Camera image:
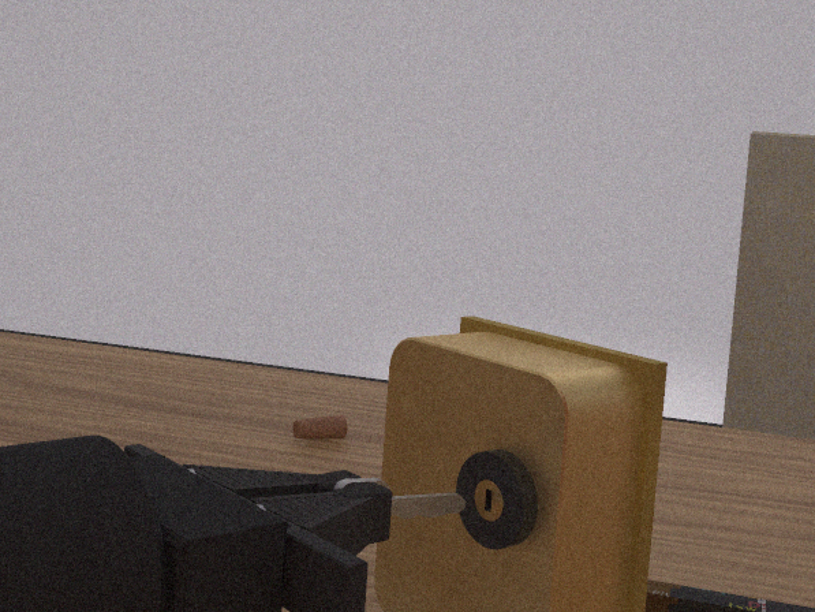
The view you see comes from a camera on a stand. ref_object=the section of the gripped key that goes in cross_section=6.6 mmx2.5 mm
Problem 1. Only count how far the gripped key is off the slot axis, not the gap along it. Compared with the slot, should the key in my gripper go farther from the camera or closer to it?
It should go closer to the camera.
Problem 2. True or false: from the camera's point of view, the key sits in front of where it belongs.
False
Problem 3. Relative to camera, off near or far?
Far
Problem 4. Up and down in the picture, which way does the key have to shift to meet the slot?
Down
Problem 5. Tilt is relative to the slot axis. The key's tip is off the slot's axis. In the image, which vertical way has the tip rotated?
Down
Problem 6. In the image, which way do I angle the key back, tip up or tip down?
Tip up
